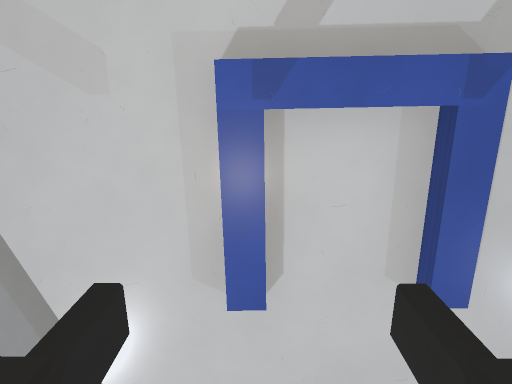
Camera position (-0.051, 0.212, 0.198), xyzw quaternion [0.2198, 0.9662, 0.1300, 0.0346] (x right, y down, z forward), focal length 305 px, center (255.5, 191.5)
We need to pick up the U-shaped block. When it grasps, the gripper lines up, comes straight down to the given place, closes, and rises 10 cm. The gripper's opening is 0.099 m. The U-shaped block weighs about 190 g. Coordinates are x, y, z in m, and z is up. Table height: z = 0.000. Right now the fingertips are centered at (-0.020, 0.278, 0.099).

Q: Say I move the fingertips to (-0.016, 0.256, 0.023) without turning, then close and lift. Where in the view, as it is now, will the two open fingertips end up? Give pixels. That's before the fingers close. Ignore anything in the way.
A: (155, 201) and (319, 201)

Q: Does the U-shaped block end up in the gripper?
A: No.
